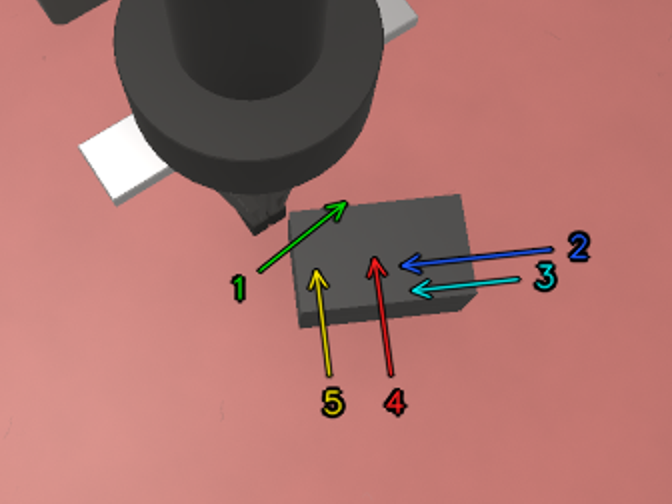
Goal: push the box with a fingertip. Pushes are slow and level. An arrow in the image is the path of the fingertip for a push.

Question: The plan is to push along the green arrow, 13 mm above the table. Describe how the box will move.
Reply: It slides, and turns clockwise by about 40° (seen from above).
